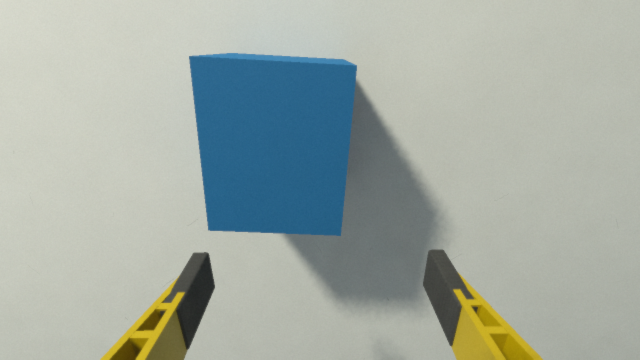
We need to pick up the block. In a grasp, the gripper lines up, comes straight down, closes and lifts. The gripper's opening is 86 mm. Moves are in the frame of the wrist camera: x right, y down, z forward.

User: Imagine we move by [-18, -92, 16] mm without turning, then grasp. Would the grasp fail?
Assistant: No.

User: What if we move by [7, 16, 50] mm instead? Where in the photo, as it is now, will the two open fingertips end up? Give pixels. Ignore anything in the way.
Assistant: [255, 271] and [406, 270]

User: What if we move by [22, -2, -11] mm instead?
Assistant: [261, 272] and [494, 270]

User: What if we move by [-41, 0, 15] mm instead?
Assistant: [133, 260] and [323, 258]

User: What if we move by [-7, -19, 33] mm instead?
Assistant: [221, 213] and [388, 212]
